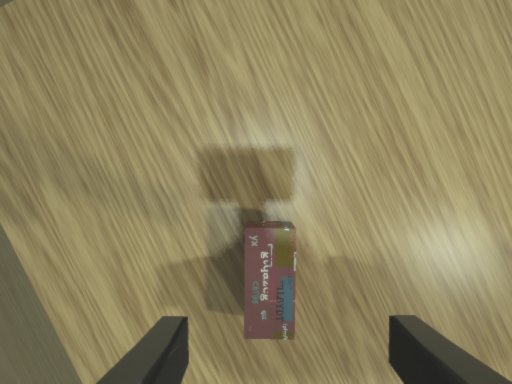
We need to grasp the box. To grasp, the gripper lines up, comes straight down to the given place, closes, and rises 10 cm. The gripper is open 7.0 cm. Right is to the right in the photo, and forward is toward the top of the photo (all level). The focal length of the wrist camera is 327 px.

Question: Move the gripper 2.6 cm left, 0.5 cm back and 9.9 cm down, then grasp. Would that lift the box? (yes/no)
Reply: no
